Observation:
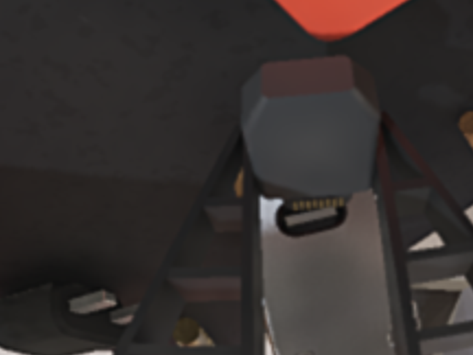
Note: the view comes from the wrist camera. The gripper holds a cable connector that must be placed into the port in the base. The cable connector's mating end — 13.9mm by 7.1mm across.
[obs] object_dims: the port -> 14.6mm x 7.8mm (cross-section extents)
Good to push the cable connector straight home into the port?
No. Tilt the cable connector's back end 2.8° to the right, pivoting on its tip. Turn it 10.5° anticlockwise, as seen from its back end. Shift the cable connector 1 mm to the left and 4 mm away from the viewer. Then guide it straight in.
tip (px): (317, 192)
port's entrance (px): (311, 214)
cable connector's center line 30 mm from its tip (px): (309, 103)
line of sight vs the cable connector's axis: 26.2°
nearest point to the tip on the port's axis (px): (311, 173)
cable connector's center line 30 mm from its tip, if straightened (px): (319, 102)
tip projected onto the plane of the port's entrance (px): (316, 231)
